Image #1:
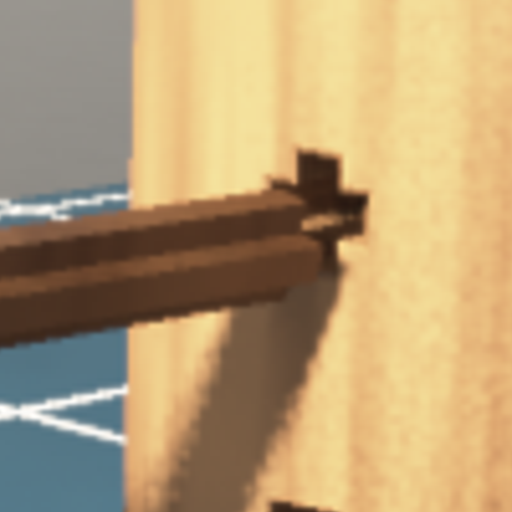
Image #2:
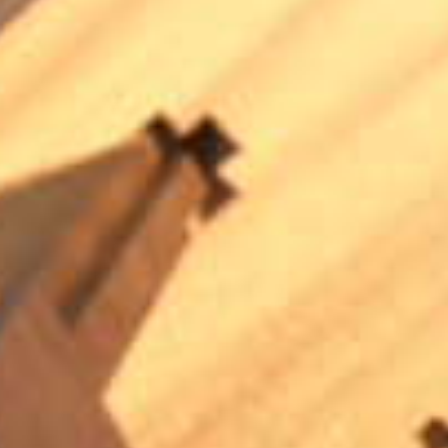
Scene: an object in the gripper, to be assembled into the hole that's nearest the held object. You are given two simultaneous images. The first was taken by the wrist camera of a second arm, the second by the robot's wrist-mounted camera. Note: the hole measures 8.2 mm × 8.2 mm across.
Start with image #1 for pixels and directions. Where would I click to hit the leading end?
x=282, y=244
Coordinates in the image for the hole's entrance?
x=313, y=213
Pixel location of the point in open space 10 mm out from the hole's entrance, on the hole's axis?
x=234, y=233
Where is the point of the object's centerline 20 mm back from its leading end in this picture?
x=73, y=277
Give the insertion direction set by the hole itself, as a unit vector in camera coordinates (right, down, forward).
[0.44, -0.21, 0.88]
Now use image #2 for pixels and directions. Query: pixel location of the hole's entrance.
x=179, y=172
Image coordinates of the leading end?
x=150, y=196
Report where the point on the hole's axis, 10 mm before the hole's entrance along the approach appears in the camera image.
x=178, y=223
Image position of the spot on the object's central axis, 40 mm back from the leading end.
x=43, y=354
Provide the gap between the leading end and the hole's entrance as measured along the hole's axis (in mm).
2.8 mm
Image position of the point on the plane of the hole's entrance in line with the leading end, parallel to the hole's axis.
x=151, y=182
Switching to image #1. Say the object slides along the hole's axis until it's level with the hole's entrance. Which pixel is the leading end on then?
x=304, y=238
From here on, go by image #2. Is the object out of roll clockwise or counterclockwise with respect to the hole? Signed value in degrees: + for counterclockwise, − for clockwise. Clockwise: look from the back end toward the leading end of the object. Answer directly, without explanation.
-13
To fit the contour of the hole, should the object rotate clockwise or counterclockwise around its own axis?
Counterclockwise
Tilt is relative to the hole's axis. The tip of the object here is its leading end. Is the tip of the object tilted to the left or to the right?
The tip is tilted to the right.
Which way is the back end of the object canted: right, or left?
It's canted left.
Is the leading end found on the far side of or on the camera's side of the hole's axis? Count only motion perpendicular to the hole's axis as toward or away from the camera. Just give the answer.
Far side
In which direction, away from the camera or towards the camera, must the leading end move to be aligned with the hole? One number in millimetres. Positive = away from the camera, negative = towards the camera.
-0.8
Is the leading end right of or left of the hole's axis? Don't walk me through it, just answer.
Left
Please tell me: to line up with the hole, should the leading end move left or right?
Right
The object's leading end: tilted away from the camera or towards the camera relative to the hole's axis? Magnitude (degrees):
Away, 8°
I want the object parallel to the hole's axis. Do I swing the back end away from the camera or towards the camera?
Away
